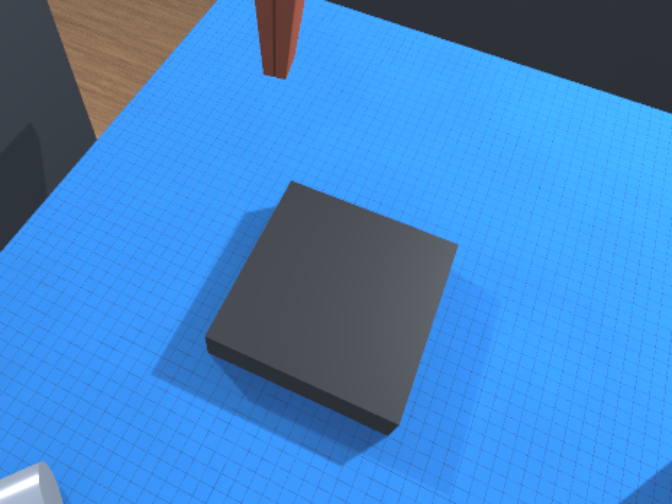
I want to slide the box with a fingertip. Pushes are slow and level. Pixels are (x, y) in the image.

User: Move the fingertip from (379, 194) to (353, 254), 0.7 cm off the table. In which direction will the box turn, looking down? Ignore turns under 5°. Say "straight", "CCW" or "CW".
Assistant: straight
